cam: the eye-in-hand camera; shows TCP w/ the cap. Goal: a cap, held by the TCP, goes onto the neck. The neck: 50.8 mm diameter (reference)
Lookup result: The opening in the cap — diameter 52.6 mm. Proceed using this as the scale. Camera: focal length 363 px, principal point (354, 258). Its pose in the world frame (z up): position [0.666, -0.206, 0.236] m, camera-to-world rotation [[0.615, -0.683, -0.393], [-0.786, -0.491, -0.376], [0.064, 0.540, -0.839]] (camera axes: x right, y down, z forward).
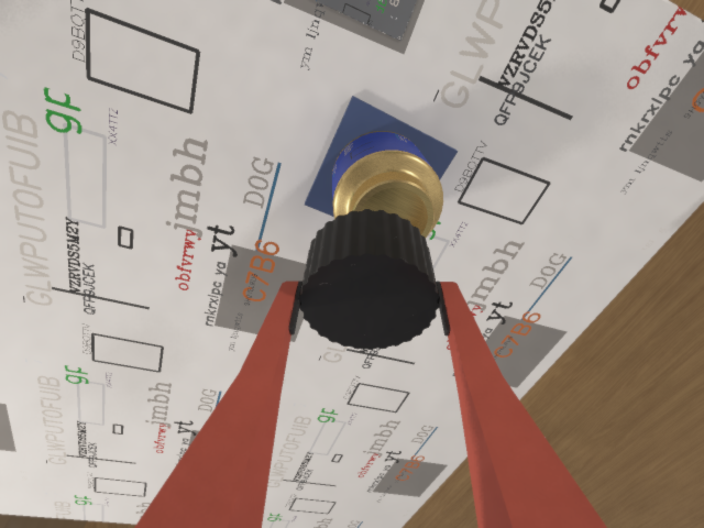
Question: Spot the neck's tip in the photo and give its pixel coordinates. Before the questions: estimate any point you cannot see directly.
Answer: (393, 220)
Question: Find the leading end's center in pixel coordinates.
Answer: (368, 260)
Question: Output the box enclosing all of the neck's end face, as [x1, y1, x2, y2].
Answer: [352, 181, 433, 255]
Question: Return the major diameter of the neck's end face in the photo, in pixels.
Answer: 82
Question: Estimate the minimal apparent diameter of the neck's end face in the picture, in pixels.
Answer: 71
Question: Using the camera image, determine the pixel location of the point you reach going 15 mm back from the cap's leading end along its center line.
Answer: (368, 282)
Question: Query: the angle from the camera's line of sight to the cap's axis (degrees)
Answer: 40
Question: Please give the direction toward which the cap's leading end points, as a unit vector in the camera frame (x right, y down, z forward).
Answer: [0.03, -0.64, 0.77]
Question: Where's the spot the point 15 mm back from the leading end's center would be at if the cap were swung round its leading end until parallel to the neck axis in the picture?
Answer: (372, 279)
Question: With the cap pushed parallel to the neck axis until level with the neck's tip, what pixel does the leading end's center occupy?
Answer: (360, 214)
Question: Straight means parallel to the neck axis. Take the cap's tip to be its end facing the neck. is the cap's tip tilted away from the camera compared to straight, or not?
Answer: no
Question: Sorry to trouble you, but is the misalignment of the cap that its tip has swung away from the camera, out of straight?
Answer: No
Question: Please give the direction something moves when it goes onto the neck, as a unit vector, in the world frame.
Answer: [0.00, 0.00, -1.00]
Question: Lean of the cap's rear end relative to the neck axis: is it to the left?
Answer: Yes
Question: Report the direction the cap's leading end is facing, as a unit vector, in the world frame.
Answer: [0.15, 0.00, -0.99]
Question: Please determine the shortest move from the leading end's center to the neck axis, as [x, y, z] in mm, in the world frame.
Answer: [8.5, -18.1, 0.0]
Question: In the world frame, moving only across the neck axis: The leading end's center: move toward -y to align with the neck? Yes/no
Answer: Yes
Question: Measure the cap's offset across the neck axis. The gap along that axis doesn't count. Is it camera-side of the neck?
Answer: Yes.
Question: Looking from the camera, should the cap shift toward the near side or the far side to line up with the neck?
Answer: Far side
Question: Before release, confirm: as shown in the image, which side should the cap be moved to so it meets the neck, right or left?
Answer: Right
